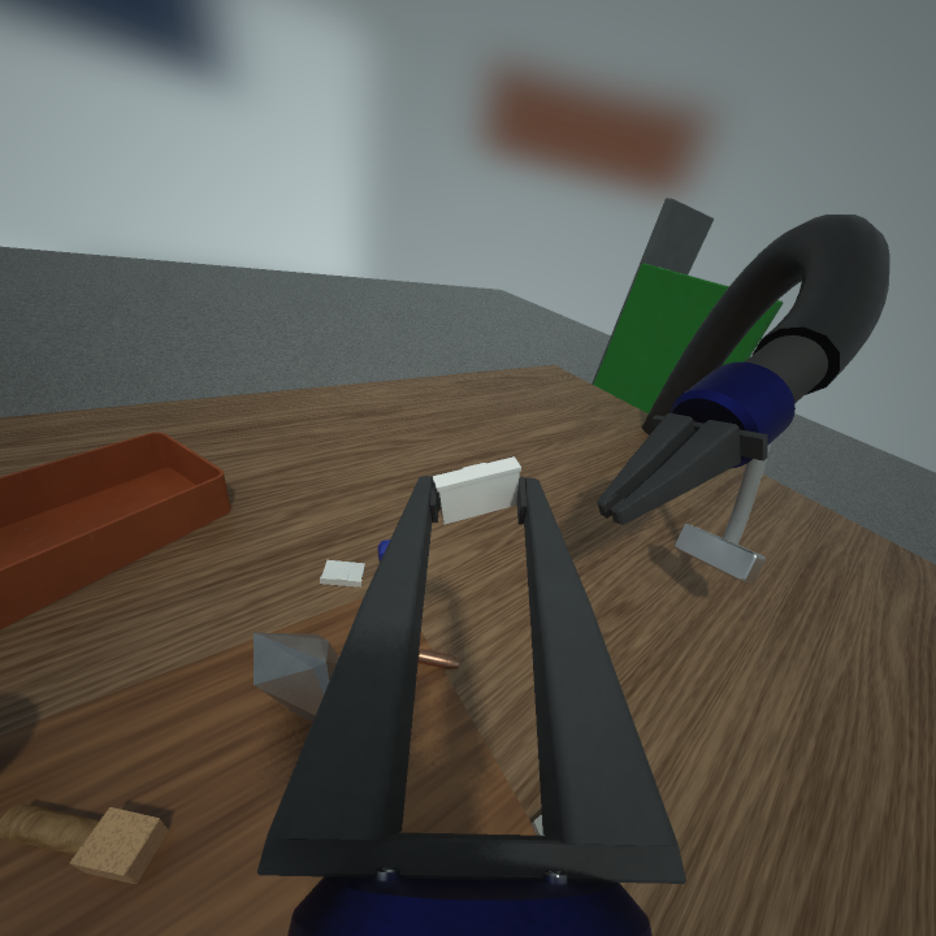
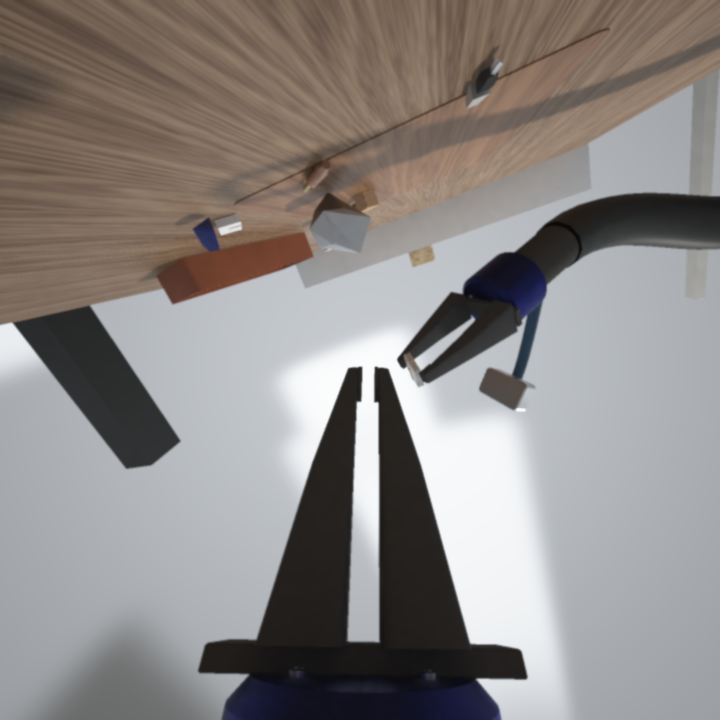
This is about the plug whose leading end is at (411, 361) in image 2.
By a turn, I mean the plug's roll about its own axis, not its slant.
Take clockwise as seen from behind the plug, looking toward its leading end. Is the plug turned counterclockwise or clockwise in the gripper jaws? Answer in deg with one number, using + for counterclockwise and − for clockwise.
19.0
